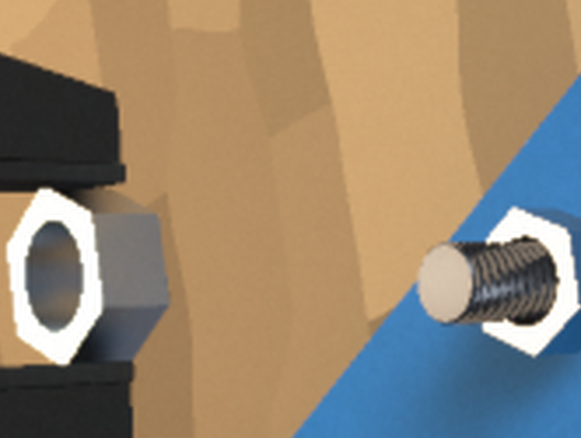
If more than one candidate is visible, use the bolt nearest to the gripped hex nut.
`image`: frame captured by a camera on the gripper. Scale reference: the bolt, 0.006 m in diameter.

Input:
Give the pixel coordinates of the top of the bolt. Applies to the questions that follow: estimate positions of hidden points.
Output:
(444, 283)

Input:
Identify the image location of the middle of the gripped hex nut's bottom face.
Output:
(123, 274)

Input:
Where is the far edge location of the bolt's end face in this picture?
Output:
(416, 284)

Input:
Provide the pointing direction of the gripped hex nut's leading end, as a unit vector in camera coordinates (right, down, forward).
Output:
[0.79, -0.04, 0.61]

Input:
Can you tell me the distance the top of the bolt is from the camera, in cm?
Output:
12.7 cm

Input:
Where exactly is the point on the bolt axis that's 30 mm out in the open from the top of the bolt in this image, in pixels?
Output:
(90, 292)

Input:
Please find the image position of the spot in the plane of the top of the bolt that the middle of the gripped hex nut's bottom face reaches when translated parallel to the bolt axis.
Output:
(442, 268)

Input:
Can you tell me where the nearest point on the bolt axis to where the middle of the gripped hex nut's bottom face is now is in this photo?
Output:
(125, 291)

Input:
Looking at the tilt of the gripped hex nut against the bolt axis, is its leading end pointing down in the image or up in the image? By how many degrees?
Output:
0°

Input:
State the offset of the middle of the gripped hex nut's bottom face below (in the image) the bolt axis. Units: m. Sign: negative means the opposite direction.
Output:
-0.0010

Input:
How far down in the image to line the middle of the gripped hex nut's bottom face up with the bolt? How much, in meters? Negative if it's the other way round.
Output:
+0.0010

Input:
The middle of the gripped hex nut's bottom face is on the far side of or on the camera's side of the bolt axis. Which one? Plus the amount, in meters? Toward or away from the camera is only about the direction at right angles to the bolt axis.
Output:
0.0002 m to the far side

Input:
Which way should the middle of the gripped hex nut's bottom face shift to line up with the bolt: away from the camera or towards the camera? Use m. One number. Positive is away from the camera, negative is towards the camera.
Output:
-0.0002
